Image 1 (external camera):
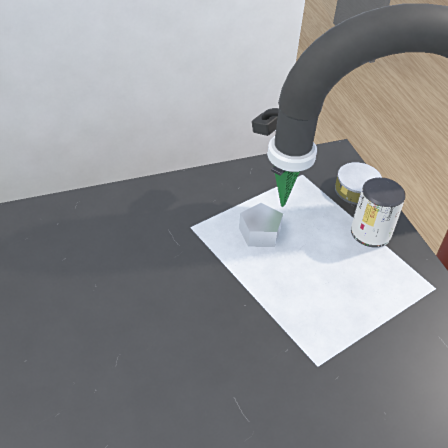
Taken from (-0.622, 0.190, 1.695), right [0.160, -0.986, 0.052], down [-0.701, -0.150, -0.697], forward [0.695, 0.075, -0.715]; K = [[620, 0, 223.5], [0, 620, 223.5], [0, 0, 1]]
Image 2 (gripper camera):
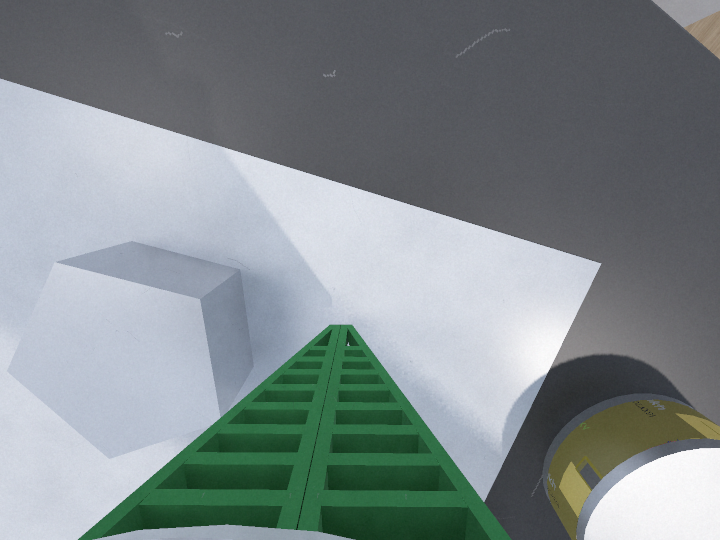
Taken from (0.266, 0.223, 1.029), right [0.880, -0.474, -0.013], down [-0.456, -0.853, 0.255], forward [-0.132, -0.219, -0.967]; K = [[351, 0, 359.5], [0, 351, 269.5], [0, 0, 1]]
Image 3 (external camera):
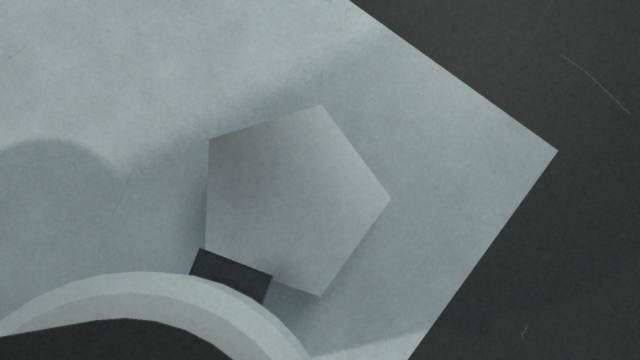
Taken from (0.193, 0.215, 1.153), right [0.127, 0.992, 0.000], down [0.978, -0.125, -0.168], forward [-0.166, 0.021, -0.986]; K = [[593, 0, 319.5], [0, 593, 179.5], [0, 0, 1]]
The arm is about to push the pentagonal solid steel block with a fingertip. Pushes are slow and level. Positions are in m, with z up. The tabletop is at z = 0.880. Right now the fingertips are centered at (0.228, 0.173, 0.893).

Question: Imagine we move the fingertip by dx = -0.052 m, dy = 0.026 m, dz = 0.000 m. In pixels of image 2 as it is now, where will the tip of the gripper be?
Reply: (204, 332)

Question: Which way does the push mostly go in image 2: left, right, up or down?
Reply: left

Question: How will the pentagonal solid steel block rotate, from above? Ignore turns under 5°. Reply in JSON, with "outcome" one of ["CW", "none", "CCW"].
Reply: {"outcome": "none"}

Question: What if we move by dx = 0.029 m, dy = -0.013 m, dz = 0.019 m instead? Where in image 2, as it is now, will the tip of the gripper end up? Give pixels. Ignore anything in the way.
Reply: (424, 346)

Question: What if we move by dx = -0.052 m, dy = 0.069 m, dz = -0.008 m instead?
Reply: (154, 240)

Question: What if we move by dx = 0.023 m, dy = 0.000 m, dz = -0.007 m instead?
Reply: (387, 300)

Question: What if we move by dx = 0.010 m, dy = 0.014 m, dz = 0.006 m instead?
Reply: (344, 294)

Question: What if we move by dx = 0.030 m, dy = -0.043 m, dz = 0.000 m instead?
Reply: (448, 380)

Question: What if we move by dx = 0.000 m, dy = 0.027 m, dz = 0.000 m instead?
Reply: (308, 275)
